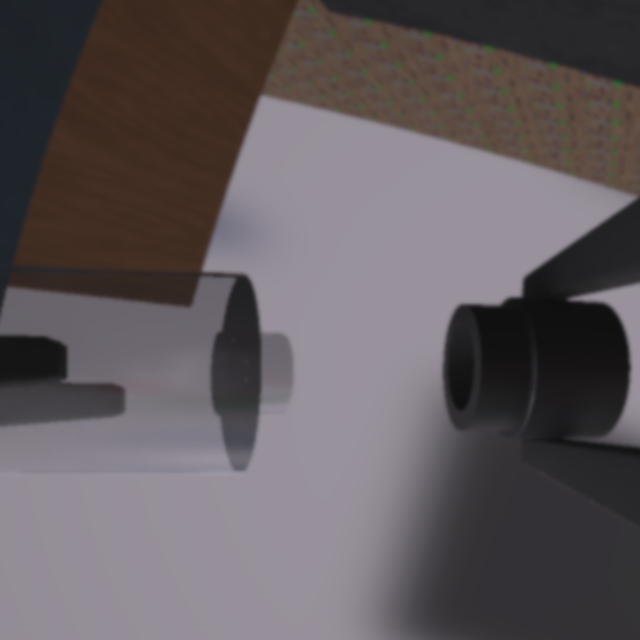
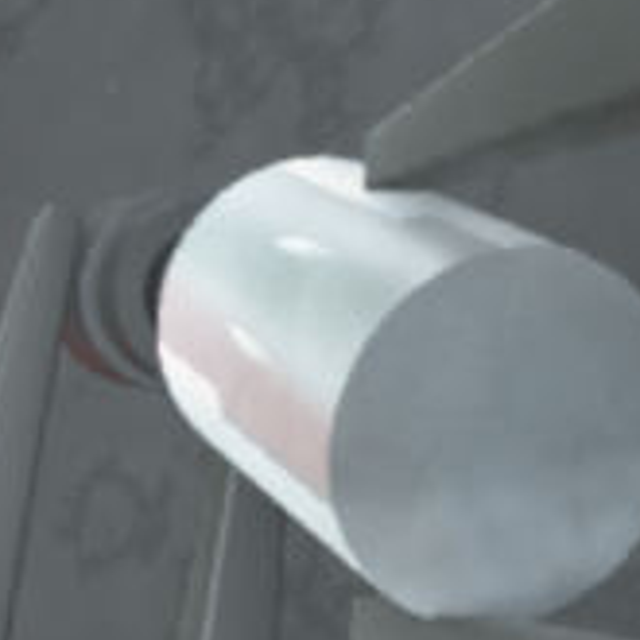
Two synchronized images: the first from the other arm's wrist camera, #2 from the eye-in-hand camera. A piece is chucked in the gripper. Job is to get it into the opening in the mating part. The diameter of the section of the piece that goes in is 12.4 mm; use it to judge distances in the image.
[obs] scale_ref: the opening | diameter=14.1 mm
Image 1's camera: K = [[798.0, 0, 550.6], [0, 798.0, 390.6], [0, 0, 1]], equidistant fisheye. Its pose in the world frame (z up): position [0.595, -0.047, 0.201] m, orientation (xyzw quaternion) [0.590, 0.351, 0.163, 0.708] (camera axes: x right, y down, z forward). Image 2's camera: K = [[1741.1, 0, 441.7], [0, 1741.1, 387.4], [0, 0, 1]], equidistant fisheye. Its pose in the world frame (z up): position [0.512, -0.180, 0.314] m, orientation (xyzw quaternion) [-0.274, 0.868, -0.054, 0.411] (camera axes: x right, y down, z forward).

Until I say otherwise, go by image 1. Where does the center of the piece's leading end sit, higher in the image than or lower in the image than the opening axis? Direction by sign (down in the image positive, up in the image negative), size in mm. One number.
1.5

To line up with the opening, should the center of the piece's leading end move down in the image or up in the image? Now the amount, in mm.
1.5 mm up

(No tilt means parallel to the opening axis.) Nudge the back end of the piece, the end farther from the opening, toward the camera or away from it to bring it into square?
Away from it

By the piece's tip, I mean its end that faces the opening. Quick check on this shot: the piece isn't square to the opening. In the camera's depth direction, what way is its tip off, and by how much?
Away from the camera, 11°

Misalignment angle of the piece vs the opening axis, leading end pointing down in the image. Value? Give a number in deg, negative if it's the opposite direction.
0
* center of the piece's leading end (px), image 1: (282, 374)
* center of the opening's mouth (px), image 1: (460, 367)
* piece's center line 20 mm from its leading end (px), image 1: (153, 372)
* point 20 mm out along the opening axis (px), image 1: (337, 365)
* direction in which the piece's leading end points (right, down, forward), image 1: [0.82, 0.01, 0.57]
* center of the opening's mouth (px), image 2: (204, 293)
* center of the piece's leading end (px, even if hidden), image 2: (287, 301)
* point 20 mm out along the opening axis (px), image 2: (270, 296)
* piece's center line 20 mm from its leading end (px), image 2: (365, 350)
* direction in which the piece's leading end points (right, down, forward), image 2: [-0.42, -0.25, 0.87]
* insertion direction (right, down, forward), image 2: [-0.46, -0.07, 0.89]
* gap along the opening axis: 28.6 mm
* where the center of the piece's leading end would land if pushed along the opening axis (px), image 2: (190, 296)
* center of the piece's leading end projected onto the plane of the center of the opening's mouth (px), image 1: (461, 376)

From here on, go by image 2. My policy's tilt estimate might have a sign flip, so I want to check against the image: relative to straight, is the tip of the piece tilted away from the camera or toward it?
The tip is tilted away from the camera.

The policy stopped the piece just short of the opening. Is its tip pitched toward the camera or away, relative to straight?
Its tip is pitched away from the camera.
